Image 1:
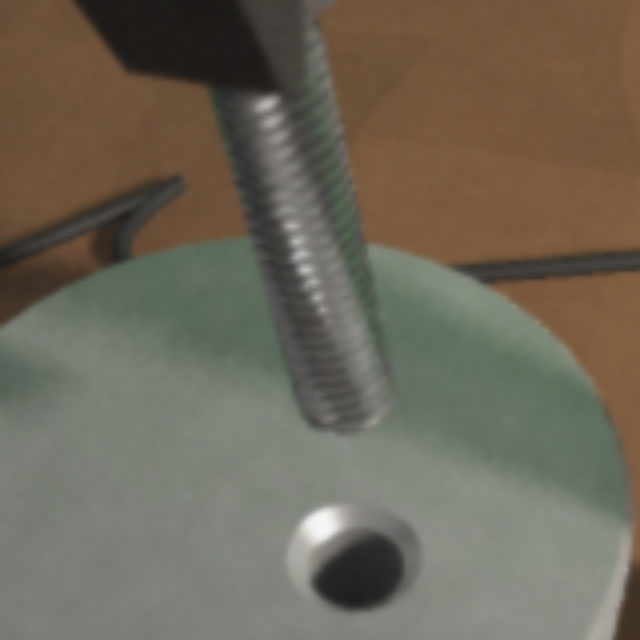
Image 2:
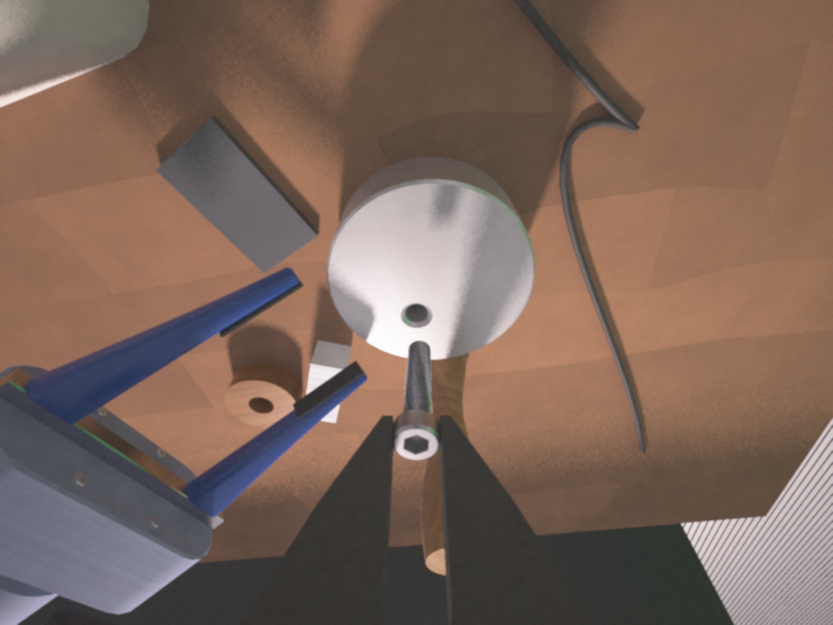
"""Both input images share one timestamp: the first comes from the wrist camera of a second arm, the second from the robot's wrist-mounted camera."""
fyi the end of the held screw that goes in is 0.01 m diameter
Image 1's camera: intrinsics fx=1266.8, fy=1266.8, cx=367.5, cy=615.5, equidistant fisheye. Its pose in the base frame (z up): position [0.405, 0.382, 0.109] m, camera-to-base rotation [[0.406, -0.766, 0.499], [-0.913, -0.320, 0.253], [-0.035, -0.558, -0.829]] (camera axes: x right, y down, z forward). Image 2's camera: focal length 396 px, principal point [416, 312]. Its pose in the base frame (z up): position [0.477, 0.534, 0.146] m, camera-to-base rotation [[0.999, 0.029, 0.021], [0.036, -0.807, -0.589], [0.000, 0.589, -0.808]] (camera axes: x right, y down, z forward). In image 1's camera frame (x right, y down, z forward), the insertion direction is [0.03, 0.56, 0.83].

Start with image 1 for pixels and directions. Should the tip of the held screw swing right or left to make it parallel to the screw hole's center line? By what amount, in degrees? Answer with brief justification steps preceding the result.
Tip at [347, 401]
30 mm back along its center line: [286, 151]
If it were straight, that would be at [331, 152]
The difference has a component of 44.7 px left
At about 12.2 px/mm, that's 44.7 / 12.2 = 3.7 mm
Its tail end leans asin(3.7 / 30) = 7° that way, so its tip points right
Final answer: Left, 7°
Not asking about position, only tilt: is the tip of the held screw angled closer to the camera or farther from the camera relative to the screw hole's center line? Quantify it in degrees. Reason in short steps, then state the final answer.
If it were straight, the held screw would be seen about 44° from end-on
It's seen about 46° from end-on
Its tail end leans 46 - 44 = 2° farther from the camera, so its tip points closer to the camera
Final answer: Closer, 2°
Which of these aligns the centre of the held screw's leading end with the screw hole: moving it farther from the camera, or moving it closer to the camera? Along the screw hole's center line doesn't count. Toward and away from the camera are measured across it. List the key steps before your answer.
Image 1: tip at [347, 401], screw hole at [354, 556]
Image 2: tip at [419, 349], screw hole at [416, 315]
Let g be the gap along the axis, d the offset away from image 1's camera, and s the offset to the right in image 1
s ≈ 0.4 mm
In image 1 it looks 15.3 mm out along the axis: 0.6 g + 0.8 d = 15.3
In image 2 it looks 14.4 mm out along the axis: 0.6 g - 0.34 d + 0.73 s = 14.4
Solving: g = 24.1 mm, d = 1.0 mm
Final answer: Closer
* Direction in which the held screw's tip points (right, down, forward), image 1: [0.16, 0.57, 0.81]
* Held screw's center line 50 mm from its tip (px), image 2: [416, 438]
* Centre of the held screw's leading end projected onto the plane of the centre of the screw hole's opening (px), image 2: [419, 315]
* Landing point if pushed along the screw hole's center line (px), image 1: [357, 549]
